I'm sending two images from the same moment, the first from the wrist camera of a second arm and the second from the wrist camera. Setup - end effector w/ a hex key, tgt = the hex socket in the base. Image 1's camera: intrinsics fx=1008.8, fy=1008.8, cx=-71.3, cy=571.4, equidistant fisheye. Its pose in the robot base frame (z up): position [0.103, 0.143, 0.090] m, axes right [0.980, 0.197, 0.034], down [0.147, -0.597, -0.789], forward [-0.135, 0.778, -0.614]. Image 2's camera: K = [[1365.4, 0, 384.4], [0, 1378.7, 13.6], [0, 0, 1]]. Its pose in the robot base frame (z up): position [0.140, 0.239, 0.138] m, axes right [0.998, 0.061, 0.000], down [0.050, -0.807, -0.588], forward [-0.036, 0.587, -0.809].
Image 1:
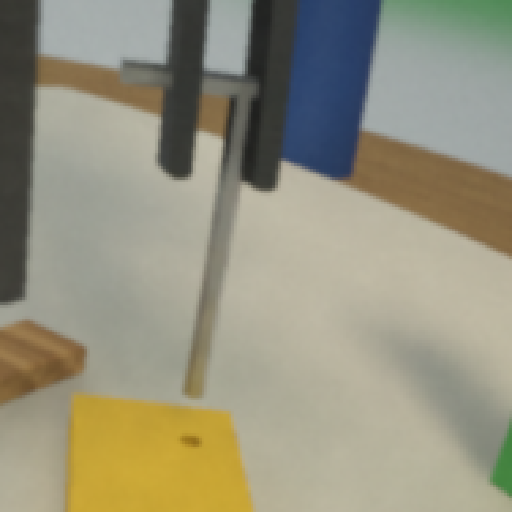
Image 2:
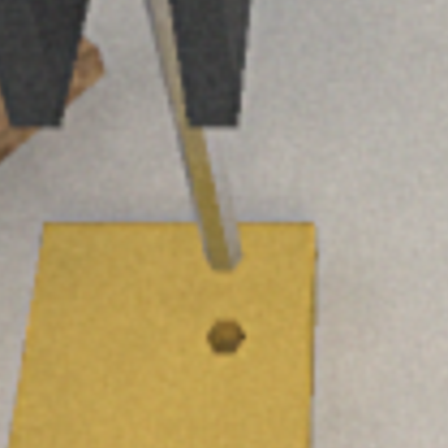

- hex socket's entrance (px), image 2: (225, 336)
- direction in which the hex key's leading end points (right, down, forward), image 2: [0.00, 0.59, 0.81]
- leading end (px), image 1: (193, 395)
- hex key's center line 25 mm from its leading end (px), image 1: (217, 258)
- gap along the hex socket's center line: 5.7 mm
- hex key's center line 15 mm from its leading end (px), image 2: (208, 184)

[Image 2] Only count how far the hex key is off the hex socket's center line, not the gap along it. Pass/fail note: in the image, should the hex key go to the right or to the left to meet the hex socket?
To the left
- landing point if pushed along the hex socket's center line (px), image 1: (187, 424)

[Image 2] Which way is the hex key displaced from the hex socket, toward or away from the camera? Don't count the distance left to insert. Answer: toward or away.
away
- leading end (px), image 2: (224, 258)
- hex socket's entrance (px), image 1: (190, 440)
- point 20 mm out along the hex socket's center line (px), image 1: (210, 333)
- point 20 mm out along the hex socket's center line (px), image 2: (204, 246)
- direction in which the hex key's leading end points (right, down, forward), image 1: [-0.03, 0.79, 0.61]
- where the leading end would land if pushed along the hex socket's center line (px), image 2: (229, 283)

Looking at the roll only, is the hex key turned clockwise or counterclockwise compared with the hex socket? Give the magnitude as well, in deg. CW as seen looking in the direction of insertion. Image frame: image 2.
Unclear from this view: somewhere between 5° clockwise and 24° counterclockwise. A closer look or another angle would help.
